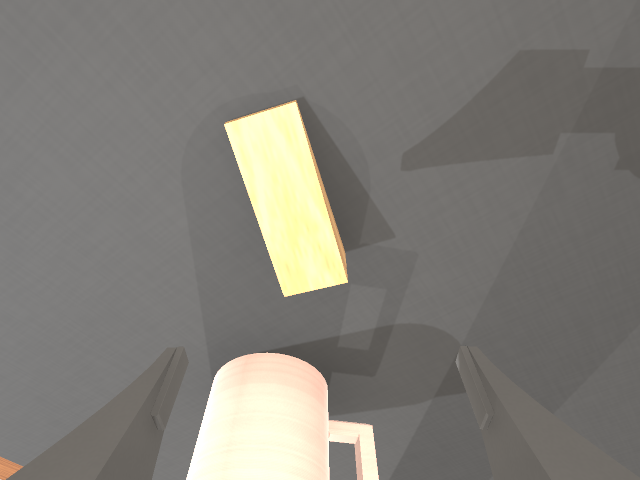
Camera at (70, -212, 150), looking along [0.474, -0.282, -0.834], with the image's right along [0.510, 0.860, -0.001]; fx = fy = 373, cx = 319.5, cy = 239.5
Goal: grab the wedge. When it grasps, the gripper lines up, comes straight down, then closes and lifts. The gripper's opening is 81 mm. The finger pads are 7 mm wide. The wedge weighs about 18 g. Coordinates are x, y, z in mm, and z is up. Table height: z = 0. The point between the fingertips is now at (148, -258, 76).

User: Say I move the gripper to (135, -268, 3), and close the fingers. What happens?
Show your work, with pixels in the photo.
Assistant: Open fingertips: (199, 215) and (377, 215)
Their height above the table: 3 mm
Way in: clear.
The fingers overlap it by 16 mm from their tips.
Width at the pads: 31 mm
Once gripped, the pads press on it about 15° from head-on.
Weight: about 18 g
Center of mass: (297, 221), 1 mm horizontally from the middle of where it's gripped
The pads can hold that.
Answer: It's held firmly, and lifts cleanly.

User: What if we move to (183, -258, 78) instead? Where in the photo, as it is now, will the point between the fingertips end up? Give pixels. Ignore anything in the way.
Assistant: (373, 416)

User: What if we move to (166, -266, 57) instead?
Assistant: (328, 349)

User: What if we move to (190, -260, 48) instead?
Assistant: (369, 360)

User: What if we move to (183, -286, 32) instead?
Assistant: (307, 341)

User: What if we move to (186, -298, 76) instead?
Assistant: (280, 447)

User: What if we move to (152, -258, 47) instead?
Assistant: (326, 295)

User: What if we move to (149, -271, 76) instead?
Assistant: (287, 369)

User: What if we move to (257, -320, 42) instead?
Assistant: (324, 454)
